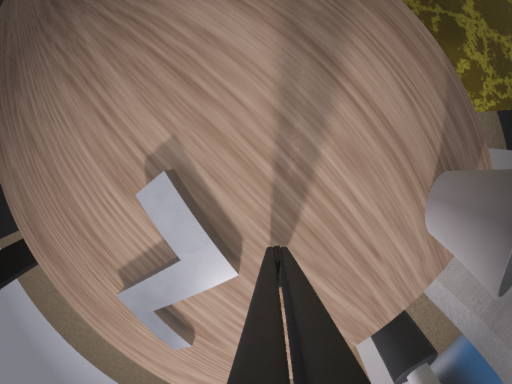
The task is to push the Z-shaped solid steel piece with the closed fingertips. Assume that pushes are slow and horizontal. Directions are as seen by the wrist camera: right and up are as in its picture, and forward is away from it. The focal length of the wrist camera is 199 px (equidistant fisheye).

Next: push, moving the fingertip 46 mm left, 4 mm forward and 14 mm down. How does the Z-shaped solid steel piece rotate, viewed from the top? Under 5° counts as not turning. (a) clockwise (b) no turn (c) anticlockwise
b
